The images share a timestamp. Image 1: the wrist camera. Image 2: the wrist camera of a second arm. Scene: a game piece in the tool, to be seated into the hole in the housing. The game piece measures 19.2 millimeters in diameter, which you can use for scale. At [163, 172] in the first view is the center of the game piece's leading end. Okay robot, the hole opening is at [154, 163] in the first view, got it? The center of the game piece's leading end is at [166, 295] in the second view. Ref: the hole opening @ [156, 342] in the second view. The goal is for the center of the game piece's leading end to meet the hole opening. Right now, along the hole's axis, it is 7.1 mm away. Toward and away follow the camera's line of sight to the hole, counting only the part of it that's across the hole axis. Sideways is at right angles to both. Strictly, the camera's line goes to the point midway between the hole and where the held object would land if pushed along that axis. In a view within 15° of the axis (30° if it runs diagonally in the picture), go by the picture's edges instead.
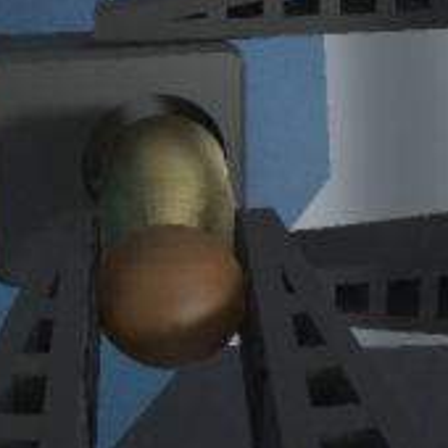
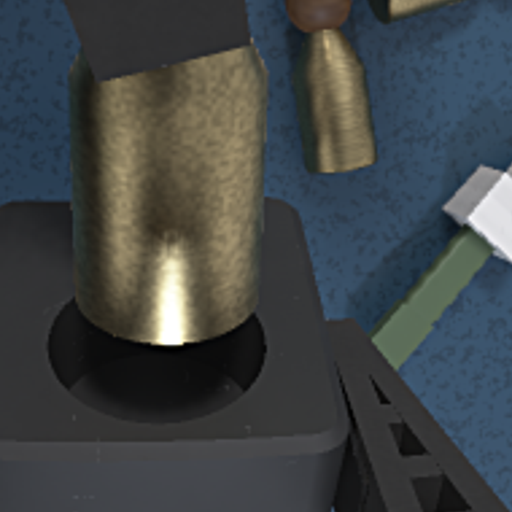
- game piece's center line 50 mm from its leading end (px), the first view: [171, 323]
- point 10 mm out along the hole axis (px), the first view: [167, 184]
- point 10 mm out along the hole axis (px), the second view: [157, 275]
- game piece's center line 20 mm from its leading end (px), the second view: [167, 123]
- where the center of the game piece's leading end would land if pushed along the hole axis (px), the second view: [165, 341]
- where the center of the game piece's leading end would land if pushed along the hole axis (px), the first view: [154, 158]

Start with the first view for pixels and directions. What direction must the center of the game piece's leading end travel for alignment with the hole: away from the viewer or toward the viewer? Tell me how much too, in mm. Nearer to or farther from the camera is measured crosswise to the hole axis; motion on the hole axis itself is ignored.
away, 0.9 mm

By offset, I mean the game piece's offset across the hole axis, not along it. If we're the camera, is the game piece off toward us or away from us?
toward us

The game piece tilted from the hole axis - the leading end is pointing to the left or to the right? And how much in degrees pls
right, 9°

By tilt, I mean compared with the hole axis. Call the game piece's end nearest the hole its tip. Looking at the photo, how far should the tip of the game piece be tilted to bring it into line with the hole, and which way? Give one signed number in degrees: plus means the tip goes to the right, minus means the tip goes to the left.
-9°

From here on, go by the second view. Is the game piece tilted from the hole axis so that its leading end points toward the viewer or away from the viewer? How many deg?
toward, 10°
